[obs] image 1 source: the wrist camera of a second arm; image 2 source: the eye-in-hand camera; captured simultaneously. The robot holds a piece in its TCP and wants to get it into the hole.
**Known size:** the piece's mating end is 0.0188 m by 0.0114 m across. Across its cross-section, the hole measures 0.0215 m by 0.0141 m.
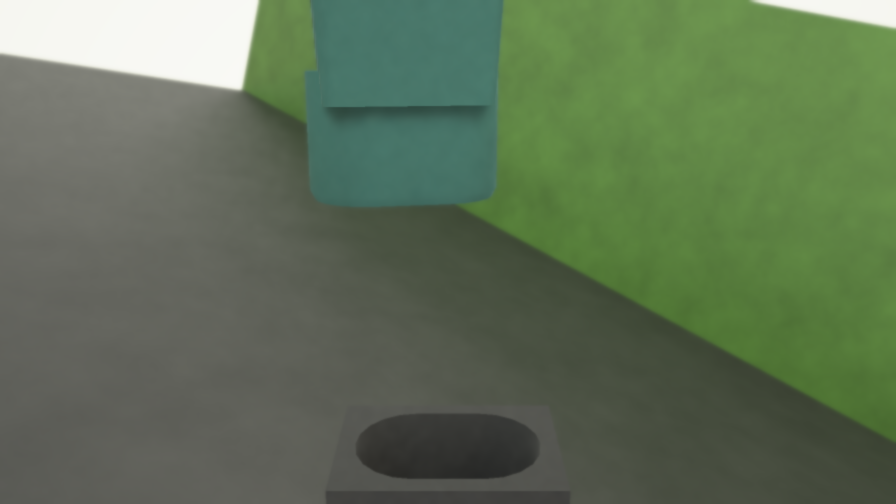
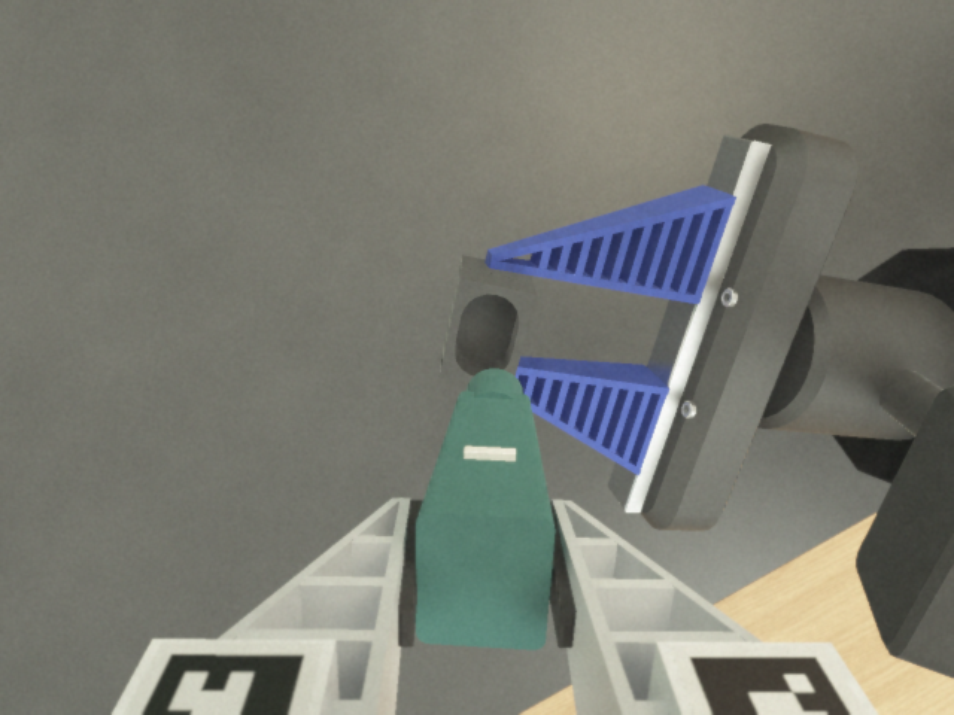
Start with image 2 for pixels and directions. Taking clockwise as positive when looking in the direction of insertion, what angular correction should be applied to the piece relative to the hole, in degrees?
10°
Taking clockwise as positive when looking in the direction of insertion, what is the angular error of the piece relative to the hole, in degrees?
-10°
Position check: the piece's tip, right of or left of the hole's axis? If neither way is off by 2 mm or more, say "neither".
neither
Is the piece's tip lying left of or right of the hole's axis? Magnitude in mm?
1 mm right
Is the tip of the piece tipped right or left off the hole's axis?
right
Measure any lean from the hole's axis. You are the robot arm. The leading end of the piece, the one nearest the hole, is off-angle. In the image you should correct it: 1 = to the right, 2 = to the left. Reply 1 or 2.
2
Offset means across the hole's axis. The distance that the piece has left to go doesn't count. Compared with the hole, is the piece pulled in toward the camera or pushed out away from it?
Pushed out
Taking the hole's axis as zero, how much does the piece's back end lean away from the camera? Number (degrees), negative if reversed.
-1
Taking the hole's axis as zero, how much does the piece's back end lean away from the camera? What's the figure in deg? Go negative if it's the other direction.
-1
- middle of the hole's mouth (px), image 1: (447, 443)
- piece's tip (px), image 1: (404, 195)
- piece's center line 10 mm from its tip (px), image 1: (402, 95)
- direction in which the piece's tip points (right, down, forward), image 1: [0.00, 0.97, 0.25]
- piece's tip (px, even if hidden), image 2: (493, 409)
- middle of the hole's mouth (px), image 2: (486, 337)
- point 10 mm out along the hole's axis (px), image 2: (486, 352)
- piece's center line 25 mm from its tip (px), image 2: (489, 473)
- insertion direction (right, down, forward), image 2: [0.00, -0.37, 0.93]
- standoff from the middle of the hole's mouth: 30 mm
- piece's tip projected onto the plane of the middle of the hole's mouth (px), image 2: (491, 355)
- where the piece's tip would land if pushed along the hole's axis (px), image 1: (408, 454)
